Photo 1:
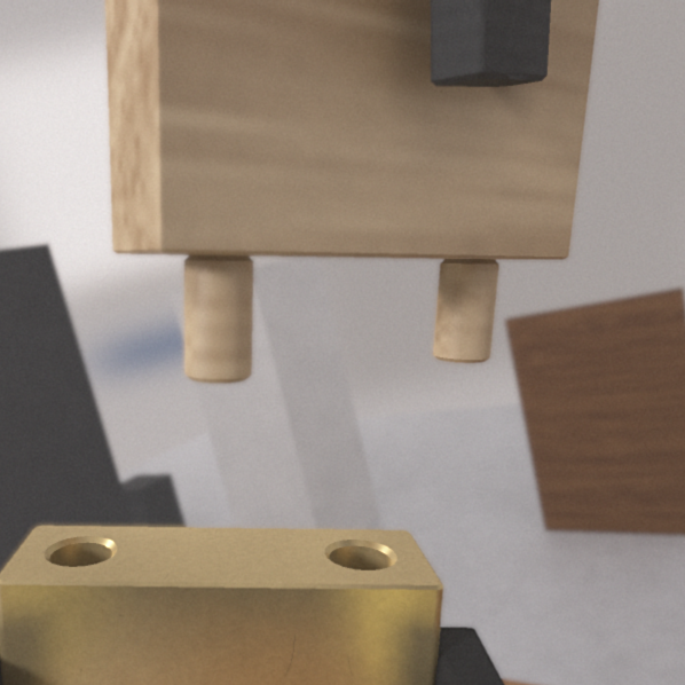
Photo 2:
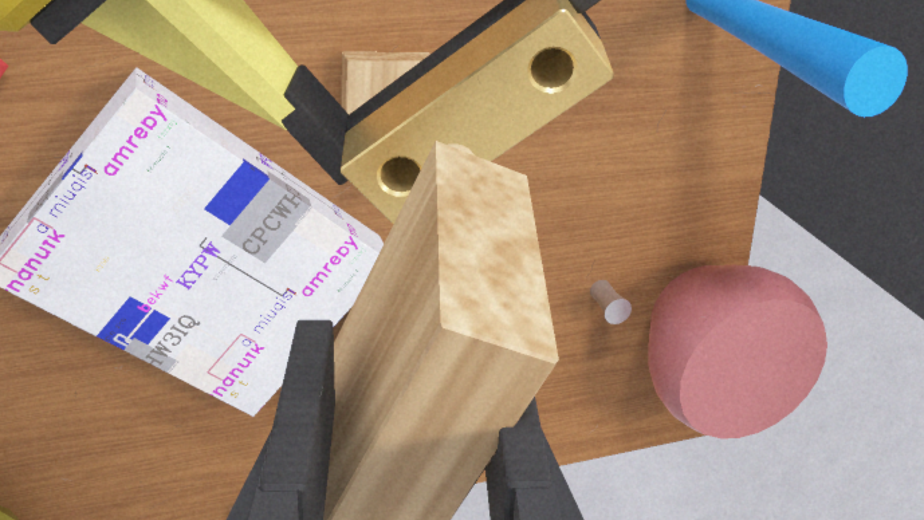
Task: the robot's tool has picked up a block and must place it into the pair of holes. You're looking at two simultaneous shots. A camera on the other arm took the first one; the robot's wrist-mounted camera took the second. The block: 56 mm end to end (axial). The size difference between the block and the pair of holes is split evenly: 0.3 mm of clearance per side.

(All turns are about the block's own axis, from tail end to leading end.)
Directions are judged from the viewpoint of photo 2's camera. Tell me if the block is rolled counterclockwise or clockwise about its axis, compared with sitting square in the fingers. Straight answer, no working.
clockwise
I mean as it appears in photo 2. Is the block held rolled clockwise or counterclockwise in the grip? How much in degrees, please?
clockwise, 22°
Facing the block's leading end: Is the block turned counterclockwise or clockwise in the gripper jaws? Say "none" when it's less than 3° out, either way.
counterclockwise
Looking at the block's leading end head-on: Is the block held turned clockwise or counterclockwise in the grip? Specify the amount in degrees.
counterclockwise, 22°
